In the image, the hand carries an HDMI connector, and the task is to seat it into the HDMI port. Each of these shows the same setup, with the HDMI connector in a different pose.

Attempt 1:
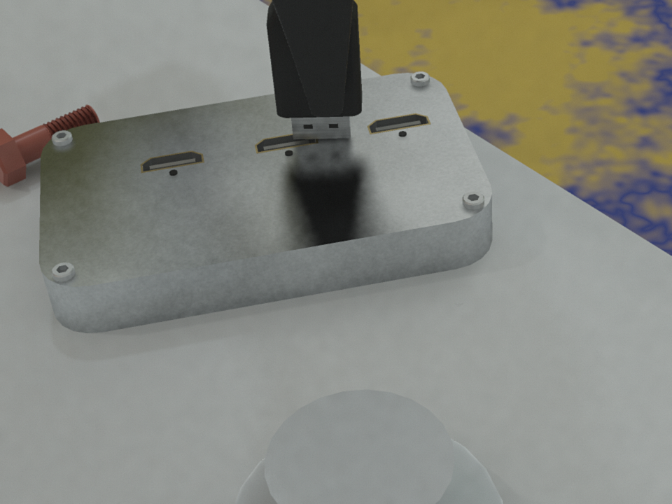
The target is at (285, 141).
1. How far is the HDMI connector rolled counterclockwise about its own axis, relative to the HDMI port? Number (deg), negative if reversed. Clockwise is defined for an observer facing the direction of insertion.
-12.0

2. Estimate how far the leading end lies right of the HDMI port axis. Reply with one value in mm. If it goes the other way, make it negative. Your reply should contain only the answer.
9.1

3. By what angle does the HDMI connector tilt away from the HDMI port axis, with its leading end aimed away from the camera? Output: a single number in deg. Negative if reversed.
6.9
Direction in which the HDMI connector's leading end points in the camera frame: [0.06, 0.69, 0.72]

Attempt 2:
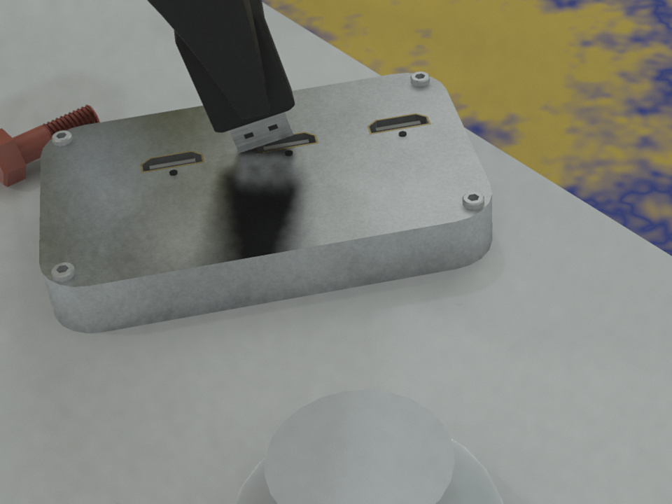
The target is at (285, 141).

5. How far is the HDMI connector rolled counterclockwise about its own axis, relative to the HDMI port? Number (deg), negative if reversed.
-1.2

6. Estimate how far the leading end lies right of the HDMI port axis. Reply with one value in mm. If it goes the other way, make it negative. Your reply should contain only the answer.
-4.9

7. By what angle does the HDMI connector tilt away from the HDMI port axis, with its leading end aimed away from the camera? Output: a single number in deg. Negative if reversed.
2.5
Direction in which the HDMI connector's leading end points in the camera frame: [0.27, 0.70, 0.66]

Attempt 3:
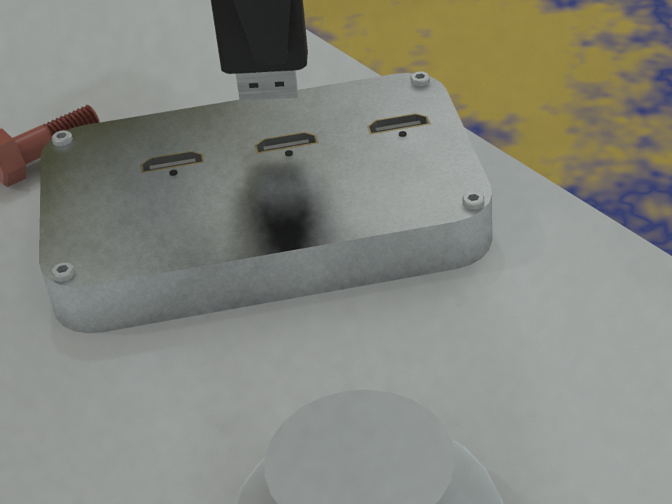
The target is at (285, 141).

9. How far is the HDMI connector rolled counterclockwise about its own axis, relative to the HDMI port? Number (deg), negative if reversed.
-10.9

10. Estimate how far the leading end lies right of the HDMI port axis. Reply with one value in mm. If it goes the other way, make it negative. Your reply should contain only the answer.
-2.5

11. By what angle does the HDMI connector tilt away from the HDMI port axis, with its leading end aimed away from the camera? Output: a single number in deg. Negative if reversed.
-1.5
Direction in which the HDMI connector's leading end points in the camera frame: [0.07, 0.78, 0.62]

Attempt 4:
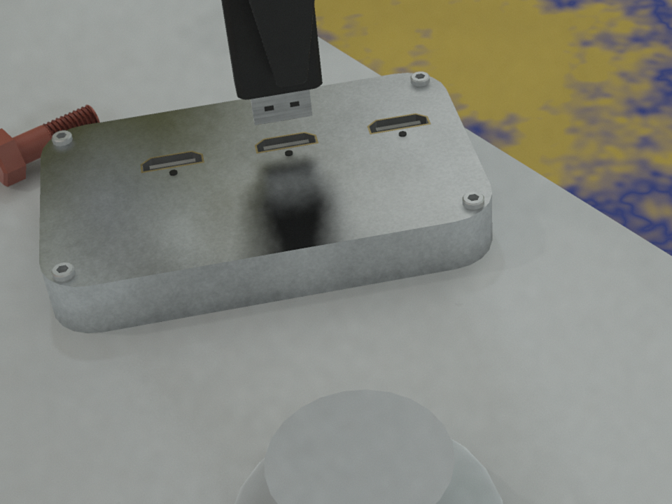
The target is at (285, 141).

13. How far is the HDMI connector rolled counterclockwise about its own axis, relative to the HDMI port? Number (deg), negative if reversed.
0.0

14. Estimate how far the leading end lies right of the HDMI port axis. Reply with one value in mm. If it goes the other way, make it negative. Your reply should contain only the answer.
0.0

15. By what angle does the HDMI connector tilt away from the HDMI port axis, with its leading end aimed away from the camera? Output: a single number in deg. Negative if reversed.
0.0
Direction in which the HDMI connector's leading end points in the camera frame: [0.08, 0.77, 0.64]

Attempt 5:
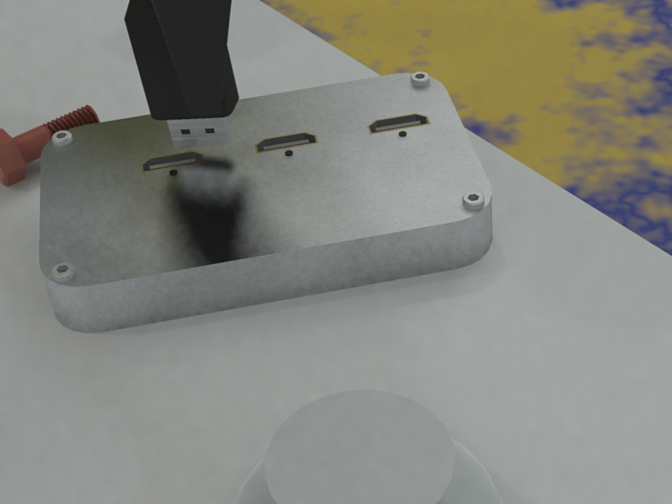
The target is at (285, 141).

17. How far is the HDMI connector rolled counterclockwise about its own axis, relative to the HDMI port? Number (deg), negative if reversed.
-19.9

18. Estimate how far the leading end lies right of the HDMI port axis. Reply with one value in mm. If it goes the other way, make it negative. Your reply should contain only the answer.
-19.7

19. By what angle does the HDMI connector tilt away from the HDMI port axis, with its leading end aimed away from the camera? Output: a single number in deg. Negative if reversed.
-4.4
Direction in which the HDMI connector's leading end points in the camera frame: [0.15, 0.80, 0.58]
